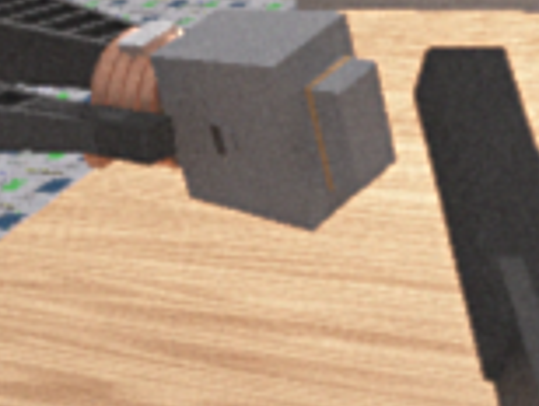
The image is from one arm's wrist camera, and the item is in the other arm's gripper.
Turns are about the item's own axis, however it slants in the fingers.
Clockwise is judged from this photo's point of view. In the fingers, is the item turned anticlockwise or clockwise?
Anticlockwise
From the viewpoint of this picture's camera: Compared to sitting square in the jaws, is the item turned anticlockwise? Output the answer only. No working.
Yes
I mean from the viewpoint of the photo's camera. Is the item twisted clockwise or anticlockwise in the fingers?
Anticlockwise
